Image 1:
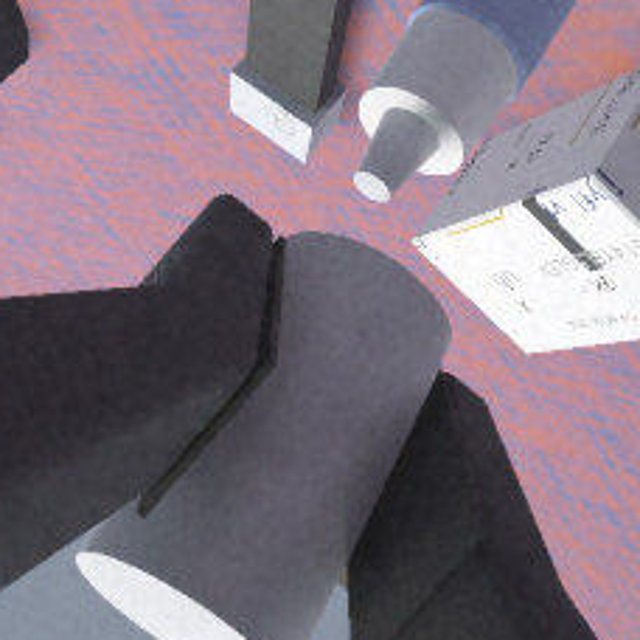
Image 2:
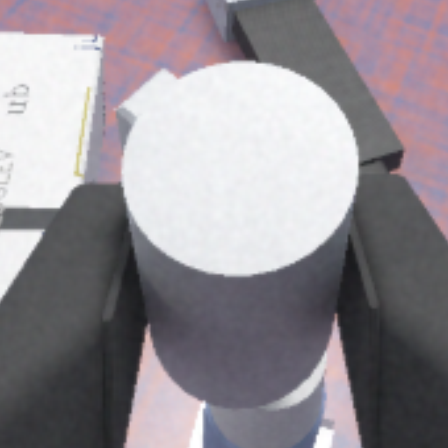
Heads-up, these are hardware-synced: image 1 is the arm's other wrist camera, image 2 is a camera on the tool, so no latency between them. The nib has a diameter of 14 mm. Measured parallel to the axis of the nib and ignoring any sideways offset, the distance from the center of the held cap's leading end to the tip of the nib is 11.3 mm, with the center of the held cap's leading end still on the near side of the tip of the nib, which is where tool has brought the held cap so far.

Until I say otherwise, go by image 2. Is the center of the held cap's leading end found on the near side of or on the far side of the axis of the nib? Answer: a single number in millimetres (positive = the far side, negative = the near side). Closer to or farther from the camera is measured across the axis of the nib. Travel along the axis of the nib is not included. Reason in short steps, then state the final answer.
Image 2: leading end at (242, 311), nib at (277, 321)
Image 1: leading end at (363, 296), nib at (371, 187)
Let g be the gap along the axis, d the offset away from image 2's camera, and s the offset to the right in image 2
s ≈ -3.7 mm
In image 2 it looks 0.3 mm out along the axis: 0.4 g + 0.91 d + 0.04 s = 0.3
In image 1 it looks 8.4 mm out along the axis: 0.87 g + 0.46 d - 0.18 s = 8.4
Solving: g = 11.2 mm, d = -4.4 mm
So: -4.4
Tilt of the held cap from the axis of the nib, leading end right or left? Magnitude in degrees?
right, 2°
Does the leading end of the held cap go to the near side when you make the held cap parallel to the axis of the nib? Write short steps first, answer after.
If it were straight, the held cap would be seen about 24° from end-on
It's seen about 21° from end-on
Its rear end leans 24 - 21 = 3° to the near side, so its leading end points to the far side
So: yes
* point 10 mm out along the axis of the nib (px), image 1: (318, 263)
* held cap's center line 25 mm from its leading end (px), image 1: (213, 562)
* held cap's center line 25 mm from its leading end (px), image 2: (241, 189)
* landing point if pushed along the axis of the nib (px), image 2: (237, 358)
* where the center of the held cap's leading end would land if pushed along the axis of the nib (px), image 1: (421, 205)
